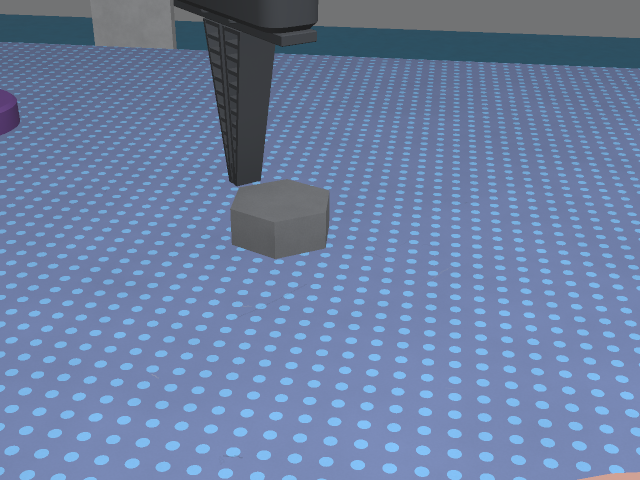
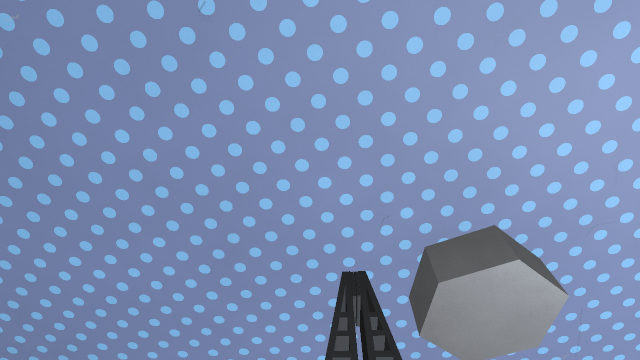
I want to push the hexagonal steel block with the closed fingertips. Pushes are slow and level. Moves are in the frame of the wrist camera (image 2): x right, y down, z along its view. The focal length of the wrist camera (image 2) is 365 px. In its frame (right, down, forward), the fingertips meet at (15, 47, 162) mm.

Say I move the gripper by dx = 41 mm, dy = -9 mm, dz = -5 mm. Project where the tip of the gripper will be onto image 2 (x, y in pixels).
(449, 269)

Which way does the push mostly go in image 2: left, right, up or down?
right

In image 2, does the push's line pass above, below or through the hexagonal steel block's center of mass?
Above it

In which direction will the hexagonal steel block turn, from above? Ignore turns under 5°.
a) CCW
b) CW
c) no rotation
b
